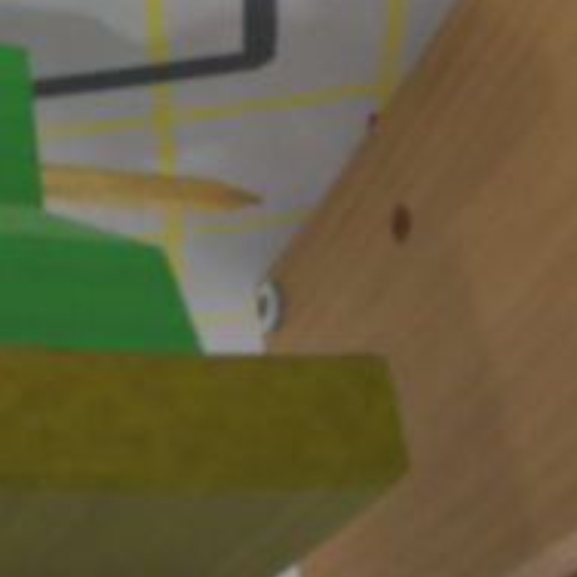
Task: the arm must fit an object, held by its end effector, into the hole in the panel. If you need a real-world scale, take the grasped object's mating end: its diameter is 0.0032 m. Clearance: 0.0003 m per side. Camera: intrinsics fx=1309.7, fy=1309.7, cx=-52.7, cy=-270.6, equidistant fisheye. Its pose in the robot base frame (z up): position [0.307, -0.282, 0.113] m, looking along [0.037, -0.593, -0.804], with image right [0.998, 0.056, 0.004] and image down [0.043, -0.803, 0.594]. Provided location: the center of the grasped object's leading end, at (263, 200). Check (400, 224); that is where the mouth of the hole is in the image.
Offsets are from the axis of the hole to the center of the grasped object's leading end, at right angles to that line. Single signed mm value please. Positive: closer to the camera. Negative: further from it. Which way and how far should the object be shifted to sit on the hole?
-6.2
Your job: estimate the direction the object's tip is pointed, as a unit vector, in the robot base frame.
[0.99, -0.10, 0.04]
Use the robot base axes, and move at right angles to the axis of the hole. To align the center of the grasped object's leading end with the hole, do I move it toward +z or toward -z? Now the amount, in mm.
-z, 2.1 mm
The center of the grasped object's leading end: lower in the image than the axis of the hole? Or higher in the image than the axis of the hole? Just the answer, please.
Higher
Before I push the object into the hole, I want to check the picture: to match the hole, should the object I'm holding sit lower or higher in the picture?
lower
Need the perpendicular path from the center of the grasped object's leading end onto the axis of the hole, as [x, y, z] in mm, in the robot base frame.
[-0.8, -6.0, -2.1]
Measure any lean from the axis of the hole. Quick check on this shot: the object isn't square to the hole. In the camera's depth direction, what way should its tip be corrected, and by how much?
Away from the camera, 3°
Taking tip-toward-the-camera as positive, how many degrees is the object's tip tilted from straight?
3 degrees
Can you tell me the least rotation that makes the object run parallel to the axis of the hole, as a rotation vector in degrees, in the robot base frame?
[0, 3, -2]
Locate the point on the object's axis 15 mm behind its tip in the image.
(90, 186)
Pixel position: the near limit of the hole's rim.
(410, 224)
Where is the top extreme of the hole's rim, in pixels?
(402, 204)
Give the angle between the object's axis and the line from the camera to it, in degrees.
70 deg
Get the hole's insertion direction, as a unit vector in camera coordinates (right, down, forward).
[0.98, 0.15, 0.12]
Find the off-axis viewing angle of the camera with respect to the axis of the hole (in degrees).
61 deg
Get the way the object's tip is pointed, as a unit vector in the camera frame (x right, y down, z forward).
[0.99, 0.15, 0.06]
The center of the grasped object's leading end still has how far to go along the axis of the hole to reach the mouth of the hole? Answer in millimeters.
16.7 mm
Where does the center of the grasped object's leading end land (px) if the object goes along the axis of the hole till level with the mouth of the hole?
(435, 206)
